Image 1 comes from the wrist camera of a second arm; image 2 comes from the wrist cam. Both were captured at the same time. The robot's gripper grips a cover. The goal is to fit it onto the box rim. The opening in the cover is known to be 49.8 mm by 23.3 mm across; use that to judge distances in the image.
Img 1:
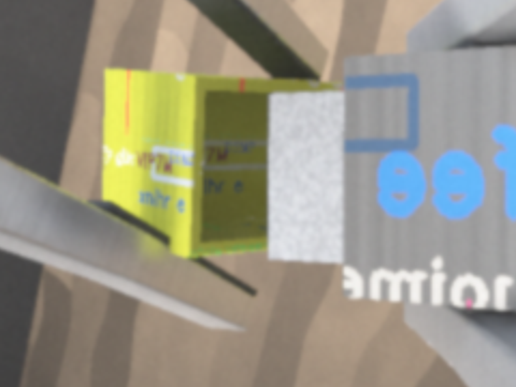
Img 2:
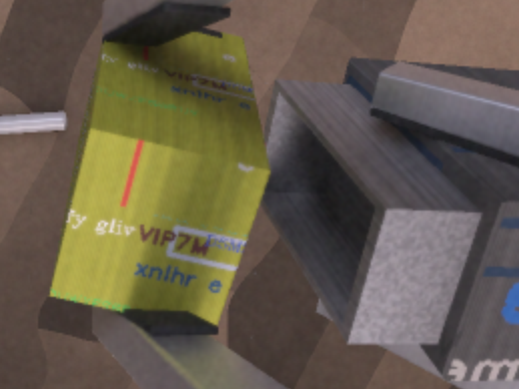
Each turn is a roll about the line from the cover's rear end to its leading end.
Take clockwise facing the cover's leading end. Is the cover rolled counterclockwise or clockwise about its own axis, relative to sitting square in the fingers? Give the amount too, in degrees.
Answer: counterclockwise, 27.2 deg
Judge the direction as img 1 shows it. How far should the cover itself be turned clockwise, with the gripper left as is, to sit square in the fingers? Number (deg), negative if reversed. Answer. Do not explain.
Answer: +27.2
